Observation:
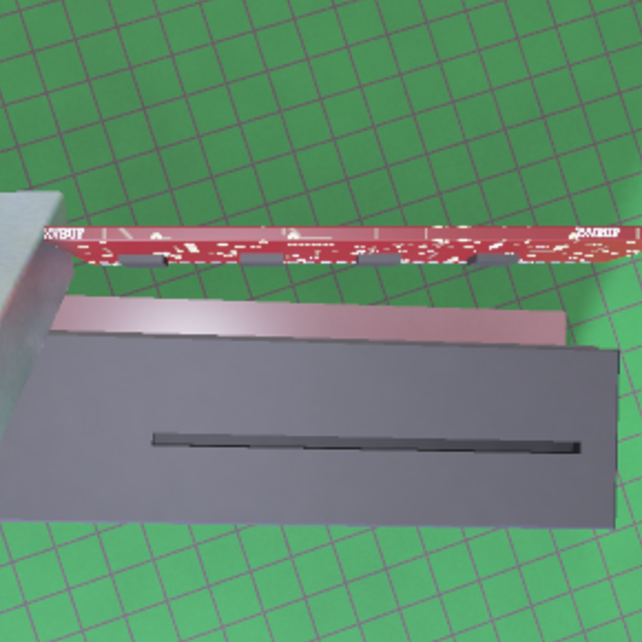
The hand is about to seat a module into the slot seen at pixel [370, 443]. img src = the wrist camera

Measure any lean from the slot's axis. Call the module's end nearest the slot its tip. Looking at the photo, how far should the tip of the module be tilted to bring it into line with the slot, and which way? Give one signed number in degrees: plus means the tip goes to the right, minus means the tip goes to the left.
-2.2°

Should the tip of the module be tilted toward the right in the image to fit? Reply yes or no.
no

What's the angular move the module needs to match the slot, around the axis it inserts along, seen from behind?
2.1 degrees clockwise

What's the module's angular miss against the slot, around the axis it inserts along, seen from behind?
2.1 degrees counterclockwise

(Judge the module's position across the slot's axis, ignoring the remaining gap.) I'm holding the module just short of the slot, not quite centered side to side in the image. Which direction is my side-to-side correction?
Rightward.

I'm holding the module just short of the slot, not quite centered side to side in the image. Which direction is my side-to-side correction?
Rightward.

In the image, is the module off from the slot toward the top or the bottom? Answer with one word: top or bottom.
top
